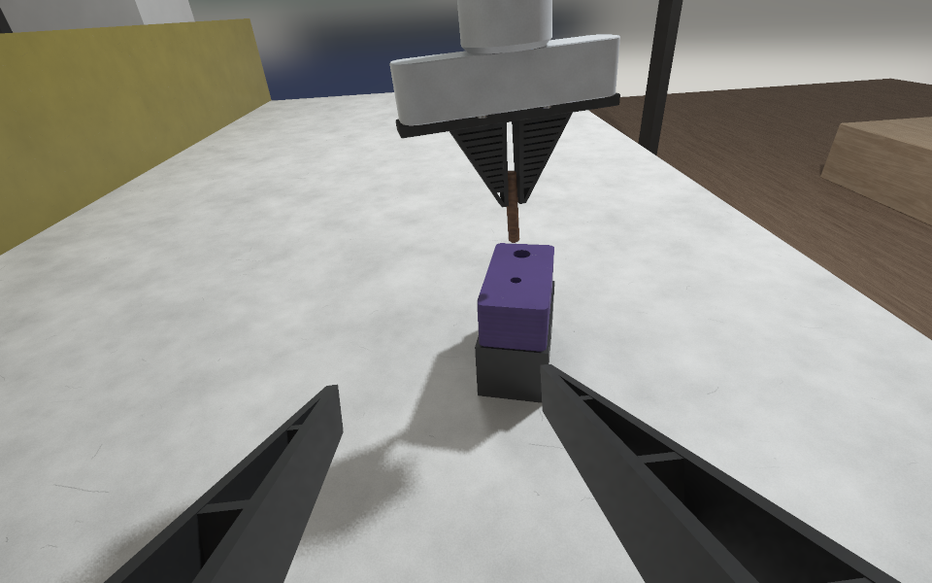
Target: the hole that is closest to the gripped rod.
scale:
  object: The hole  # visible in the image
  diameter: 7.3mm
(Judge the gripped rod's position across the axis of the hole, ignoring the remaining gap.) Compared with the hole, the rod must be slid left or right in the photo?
Right
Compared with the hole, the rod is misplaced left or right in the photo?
Left
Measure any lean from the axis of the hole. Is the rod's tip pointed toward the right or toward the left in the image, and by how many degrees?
Toward the right, 3°
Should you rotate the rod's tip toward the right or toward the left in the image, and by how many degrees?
Toward the left, 3°
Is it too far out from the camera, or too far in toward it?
Too far in toward the camera, 2.0 mm.
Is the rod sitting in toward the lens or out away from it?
in
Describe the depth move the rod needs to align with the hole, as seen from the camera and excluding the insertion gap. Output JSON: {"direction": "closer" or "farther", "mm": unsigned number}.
{"direction": "farther", "mm": 2.0}
